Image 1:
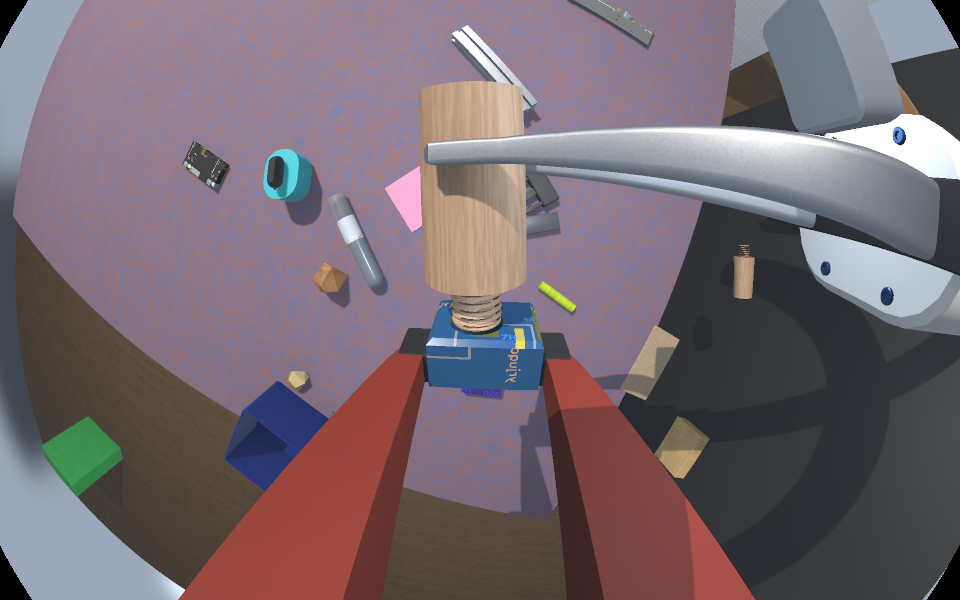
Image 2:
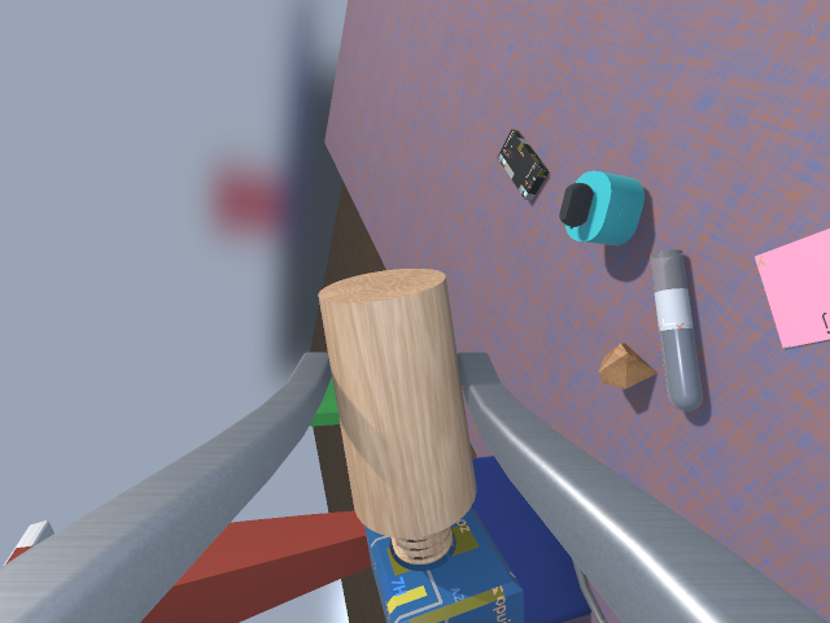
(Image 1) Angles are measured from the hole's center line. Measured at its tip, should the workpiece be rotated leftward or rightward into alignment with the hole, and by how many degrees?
Leftward, 2°
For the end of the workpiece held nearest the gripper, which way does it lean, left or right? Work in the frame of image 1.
left
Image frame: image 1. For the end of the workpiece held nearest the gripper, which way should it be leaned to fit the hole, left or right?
right
